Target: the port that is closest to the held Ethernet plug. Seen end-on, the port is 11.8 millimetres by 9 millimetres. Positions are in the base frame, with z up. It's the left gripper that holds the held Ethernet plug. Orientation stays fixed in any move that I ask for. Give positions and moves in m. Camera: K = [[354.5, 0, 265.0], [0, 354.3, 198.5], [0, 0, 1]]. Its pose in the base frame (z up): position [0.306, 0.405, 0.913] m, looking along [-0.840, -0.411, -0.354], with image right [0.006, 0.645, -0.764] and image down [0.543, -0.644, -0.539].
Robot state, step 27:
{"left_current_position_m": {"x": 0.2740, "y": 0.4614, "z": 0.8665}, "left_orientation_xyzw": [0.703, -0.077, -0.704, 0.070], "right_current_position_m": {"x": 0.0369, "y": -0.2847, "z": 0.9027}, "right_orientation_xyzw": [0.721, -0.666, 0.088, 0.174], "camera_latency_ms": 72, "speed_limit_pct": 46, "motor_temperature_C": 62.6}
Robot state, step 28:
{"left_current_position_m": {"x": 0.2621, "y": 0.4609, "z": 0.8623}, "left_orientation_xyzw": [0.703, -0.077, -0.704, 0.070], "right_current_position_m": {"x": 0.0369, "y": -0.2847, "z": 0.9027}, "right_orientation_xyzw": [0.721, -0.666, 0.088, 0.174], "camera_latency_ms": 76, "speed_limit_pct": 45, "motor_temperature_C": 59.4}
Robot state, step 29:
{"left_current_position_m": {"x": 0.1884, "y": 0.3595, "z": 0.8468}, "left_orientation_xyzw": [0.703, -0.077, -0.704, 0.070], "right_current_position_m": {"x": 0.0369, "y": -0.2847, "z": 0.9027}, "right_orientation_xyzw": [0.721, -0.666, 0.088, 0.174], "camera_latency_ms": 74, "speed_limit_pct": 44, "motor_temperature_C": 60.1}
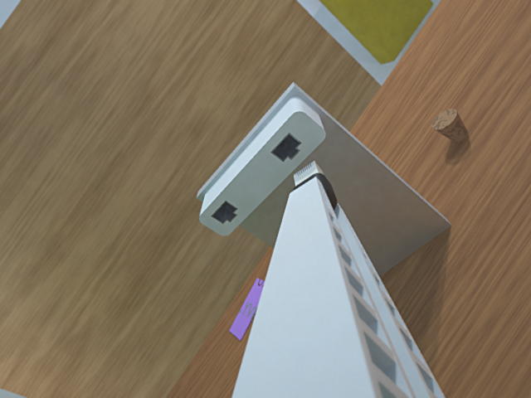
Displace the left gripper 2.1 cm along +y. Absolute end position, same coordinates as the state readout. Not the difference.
{"x": 0.1884, "y": 0.3805, "z": 0.8468}
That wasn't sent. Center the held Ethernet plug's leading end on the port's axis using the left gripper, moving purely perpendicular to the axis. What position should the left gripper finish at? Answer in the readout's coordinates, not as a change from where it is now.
{"x": 0.1884, "y": 0.3593, "z": 0.8594}
